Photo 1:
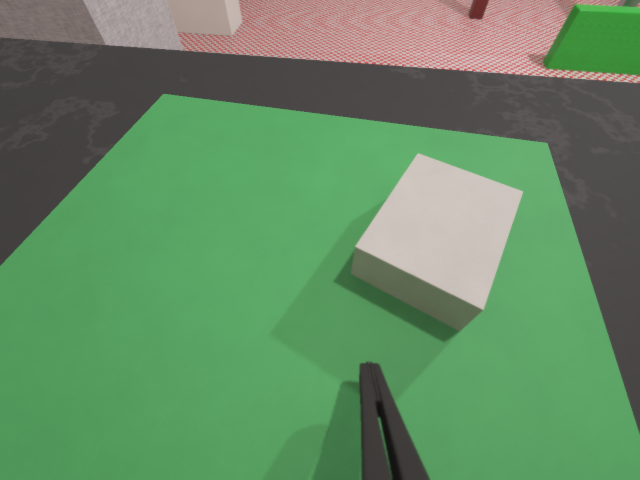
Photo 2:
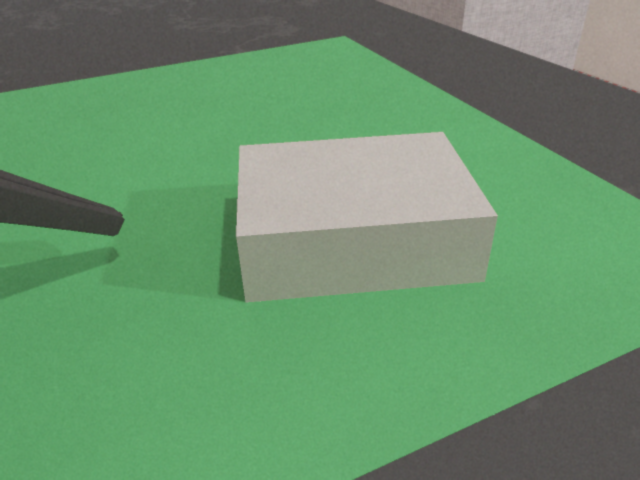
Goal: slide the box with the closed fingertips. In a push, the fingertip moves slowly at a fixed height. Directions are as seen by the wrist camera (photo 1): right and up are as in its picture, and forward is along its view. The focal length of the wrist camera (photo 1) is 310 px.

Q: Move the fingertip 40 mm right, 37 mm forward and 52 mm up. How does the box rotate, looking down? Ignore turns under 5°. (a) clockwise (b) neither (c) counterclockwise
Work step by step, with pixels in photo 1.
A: The push goes from (368, 369) to (433, 239).
In photo 1, it goes mostly up.
The center of mass is at (436, 232).
The push's line passes through the center of mass.
Pushing up, through the center of mass, slides it with almost no turn.
Answer: b
